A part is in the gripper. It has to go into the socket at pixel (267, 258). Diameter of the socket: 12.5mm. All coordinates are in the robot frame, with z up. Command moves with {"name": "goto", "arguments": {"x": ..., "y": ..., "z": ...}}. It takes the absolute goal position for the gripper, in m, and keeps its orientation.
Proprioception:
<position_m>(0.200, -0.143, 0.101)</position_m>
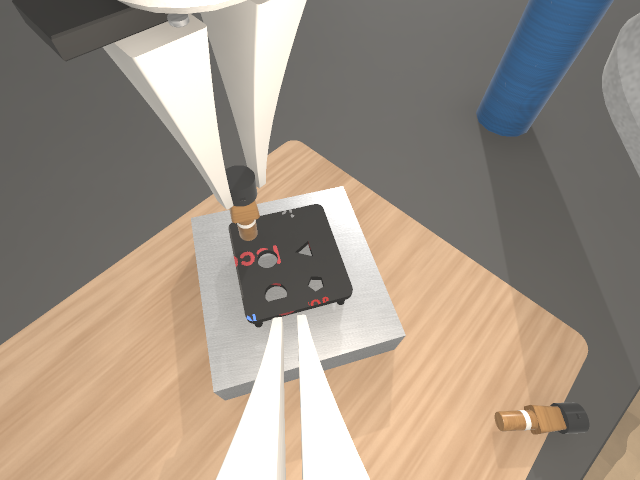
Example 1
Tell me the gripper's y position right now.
-0.143 m

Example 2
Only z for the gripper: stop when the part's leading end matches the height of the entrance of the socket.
{"name": "goto", "arguments": {"x": 0.200, "y": -0.143, "z": 0.092}}
